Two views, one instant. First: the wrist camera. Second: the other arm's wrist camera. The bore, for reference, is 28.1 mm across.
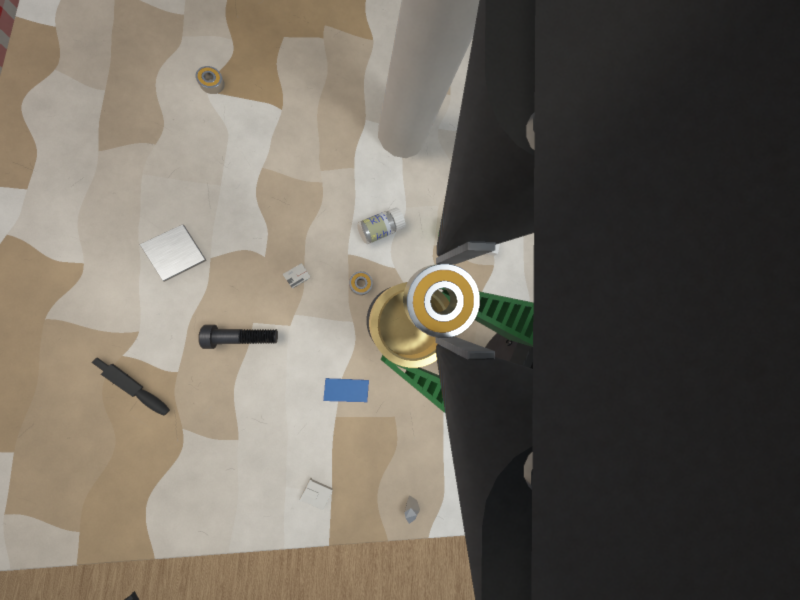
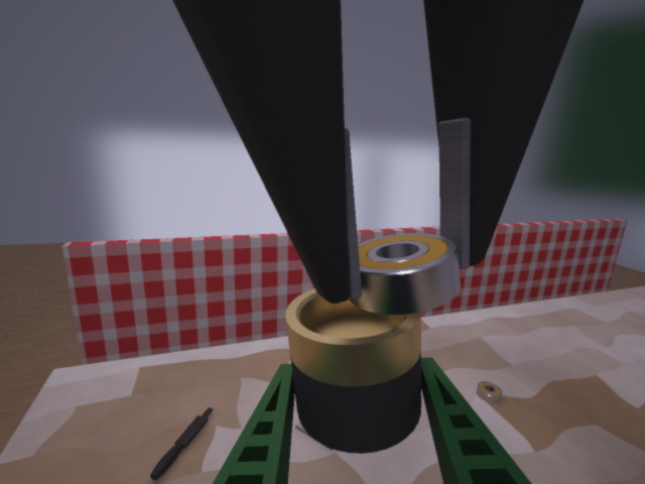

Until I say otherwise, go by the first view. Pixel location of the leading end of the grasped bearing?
(437, 299)
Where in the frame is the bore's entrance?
(414, 324)
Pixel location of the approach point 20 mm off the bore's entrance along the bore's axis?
(426, 328)
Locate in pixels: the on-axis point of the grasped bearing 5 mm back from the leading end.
(440, 300)
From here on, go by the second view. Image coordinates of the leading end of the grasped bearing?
(401, 286)
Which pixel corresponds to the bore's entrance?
(352, 307)
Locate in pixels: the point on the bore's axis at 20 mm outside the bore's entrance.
(347, 234)
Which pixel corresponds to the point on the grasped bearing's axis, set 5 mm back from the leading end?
(399, 268)
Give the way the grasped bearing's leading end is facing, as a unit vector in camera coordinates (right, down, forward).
[0.18, 0.94, 0.28]
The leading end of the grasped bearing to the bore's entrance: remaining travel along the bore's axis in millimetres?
6.3 mm
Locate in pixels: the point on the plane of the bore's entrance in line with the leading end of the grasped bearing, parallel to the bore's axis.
(402, 309)
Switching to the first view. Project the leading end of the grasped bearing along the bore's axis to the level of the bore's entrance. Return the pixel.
(432, 299)
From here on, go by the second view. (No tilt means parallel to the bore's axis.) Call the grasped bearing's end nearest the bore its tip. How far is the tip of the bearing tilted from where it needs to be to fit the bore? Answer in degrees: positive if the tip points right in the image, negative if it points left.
+5°
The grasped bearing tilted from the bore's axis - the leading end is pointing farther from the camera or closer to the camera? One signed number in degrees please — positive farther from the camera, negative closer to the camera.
+1
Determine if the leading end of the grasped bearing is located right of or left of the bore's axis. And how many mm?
right, 12.8 mm
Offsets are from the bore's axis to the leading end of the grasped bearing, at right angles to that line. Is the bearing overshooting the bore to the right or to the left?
right
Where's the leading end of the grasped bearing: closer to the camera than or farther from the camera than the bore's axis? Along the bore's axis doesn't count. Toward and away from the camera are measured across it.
closer
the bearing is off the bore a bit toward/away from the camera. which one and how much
toward, 1.7 mm
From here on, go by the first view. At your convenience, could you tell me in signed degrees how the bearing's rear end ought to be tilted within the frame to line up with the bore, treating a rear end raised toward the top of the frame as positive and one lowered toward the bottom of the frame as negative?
+5°
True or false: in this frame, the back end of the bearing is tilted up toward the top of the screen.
False
